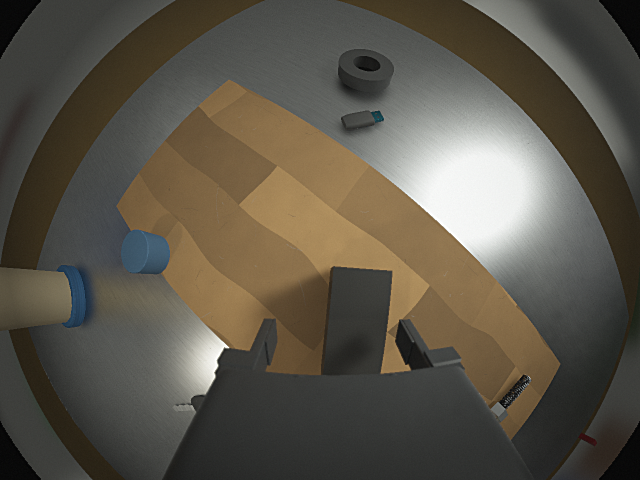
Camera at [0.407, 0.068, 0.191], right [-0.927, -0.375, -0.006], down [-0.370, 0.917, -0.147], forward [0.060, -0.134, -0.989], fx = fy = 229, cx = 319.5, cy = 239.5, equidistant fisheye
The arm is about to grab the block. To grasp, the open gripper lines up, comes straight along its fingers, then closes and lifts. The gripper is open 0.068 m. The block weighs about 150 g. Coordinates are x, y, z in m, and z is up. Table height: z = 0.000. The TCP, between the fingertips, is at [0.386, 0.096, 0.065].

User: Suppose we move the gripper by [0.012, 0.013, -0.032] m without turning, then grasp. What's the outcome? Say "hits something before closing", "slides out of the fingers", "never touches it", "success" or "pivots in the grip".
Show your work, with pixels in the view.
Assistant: Open fingertips: [263, 327] and [360, 330]
Their height above the table: 0.033 m
Way in: a finger hits the block at [363, 356].
Answer: hits something before closing

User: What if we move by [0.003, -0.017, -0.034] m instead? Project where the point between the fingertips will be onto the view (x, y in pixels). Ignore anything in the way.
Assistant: [339, 297]

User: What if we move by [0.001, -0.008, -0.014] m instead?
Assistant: [340, 314]

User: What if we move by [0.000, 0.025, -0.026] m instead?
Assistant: [320, 355]

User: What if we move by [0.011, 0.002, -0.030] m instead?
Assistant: [318, 318]
